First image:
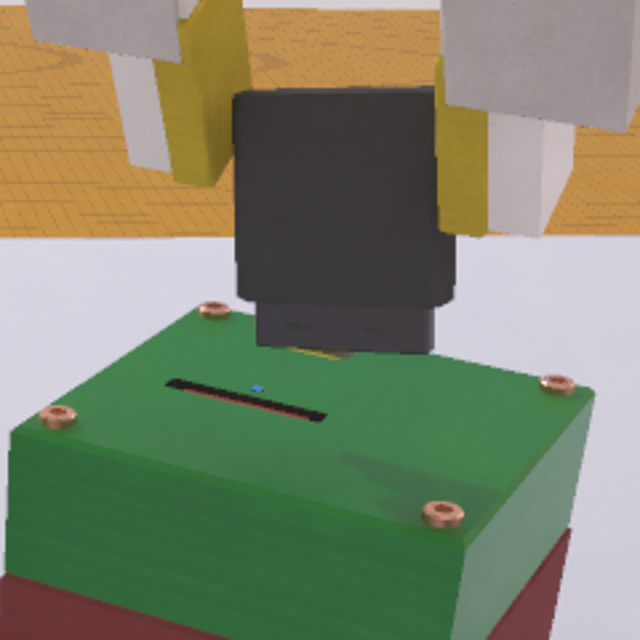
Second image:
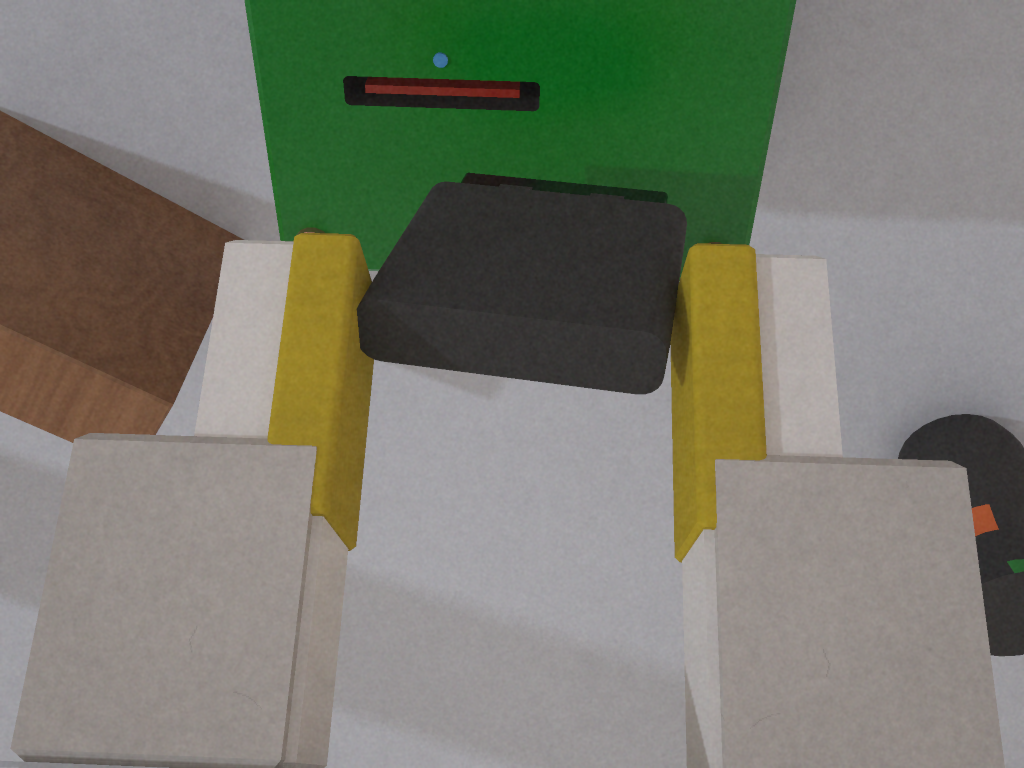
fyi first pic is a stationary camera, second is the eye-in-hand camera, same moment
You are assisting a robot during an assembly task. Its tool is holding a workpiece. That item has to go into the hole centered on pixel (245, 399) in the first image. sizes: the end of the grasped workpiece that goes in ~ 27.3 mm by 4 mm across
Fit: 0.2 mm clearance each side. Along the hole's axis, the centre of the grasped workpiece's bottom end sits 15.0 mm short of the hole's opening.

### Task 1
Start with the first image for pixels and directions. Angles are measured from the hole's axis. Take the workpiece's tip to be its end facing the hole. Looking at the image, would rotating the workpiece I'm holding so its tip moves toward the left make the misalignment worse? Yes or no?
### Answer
No

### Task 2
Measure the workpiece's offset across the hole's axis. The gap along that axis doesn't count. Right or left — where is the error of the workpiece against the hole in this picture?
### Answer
Right

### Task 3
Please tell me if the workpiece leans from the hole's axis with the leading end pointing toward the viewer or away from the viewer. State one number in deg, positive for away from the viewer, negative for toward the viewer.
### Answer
-7

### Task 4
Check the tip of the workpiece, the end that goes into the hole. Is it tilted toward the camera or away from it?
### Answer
Toward the camera

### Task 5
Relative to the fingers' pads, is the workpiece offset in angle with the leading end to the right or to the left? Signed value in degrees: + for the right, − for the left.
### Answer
9

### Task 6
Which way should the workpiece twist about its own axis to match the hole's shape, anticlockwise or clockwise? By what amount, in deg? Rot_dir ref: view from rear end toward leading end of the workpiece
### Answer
Clockwise, 1°

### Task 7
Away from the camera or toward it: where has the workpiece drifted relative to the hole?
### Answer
Toward it

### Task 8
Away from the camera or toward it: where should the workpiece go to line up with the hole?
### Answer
Away from it

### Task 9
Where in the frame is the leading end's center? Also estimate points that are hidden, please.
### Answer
[343, 348]

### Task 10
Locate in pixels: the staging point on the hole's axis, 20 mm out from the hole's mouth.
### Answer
[257, 281]

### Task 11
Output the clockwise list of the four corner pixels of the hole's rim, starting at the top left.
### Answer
[162, 385], [173, 377], [329, 414], [319, 423]

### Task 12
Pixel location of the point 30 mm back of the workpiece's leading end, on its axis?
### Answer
[342, 146]

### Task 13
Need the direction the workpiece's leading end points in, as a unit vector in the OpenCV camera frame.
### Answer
[0.07, 0.93, 0.36]

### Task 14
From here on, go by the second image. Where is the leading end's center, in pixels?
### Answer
[564, 195]

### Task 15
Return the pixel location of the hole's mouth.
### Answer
[441, 93]

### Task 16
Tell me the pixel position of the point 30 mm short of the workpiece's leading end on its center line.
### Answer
[521, 308]

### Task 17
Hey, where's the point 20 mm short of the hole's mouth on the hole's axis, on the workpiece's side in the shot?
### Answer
[426, 160]

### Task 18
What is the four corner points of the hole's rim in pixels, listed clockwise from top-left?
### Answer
[342, 75], [540, 82], [539, 111], [345, 105]

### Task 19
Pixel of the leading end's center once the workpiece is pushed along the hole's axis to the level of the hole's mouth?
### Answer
[564, 143]

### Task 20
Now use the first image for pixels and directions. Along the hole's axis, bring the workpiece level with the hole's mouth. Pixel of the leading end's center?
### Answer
[331, 438]

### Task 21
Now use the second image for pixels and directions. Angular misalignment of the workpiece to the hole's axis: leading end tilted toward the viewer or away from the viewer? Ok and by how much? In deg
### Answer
Away, 4°

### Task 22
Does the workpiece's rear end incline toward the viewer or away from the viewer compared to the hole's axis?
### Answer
Toward
